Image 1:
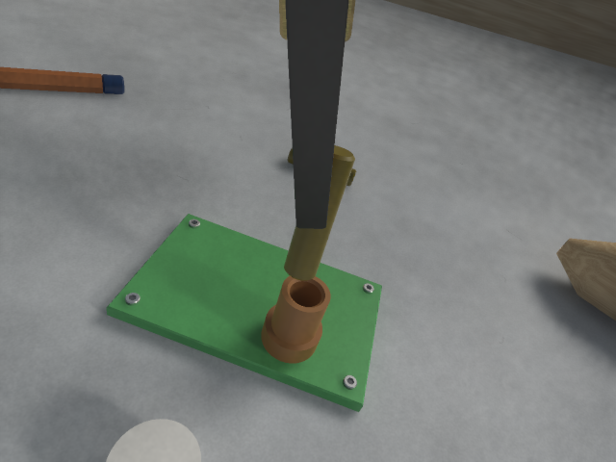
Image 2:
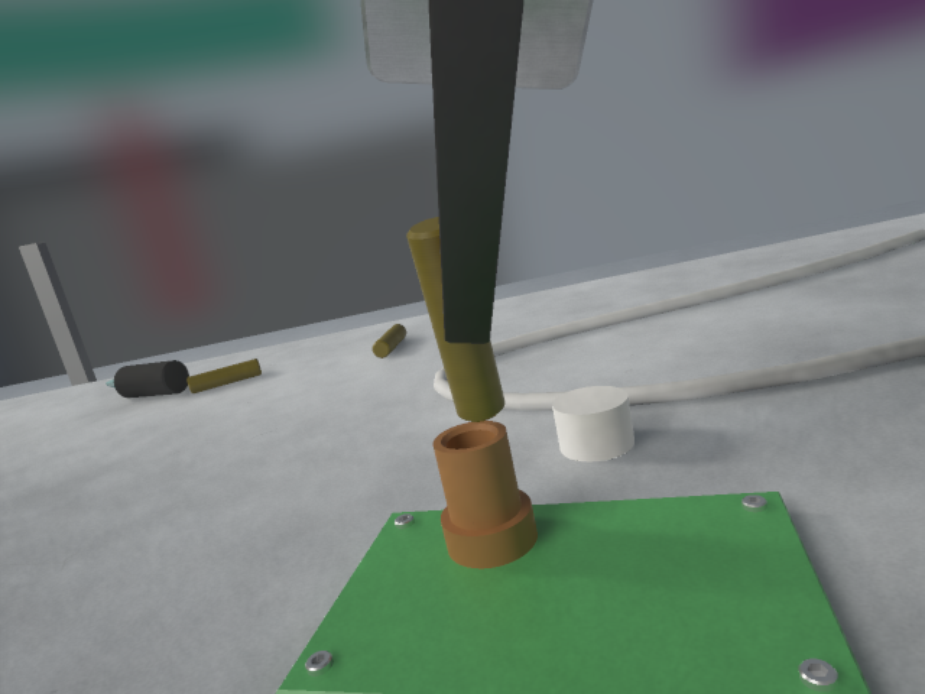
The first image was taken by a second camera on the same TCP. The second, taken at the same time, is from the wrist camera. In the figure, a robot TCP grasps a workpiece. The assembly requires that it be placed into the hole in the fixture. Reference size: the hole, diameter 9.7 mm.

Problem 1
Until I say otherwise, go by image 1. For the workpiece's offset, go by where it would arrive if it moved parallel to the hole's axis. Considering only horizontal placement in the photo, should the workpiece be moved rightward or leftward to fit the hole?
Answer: It should be moved rightward.
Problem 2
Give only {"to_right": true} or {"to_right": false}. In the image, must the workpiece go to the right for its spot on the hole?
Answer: {"to_right": true}
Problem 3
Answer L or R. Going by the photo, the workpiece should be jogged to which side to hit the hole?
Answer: R
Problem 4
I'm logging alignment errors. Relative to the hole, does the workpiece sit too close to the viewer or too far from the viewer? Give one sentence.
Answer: It sits too far from the viewer.
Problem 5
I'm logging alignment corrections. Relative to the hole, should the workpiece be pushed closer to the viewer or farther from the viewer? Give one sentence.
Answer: It should be pushed closer to the viewer.
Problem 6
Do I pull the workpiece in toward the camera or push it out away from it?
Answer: Pull it in toward the camera, 1 mm.
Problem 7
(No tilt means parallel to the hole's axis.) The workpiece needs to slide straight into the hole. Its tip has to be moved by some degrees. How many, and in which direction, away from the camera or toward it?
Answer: 13 degrees, away from the camera.
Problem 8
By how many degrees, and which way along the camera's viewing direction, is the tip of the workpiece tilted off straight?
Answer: 13° toward the camera
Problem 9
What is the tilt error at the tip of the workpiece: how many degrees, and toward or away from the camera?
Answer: 13° toward the camera
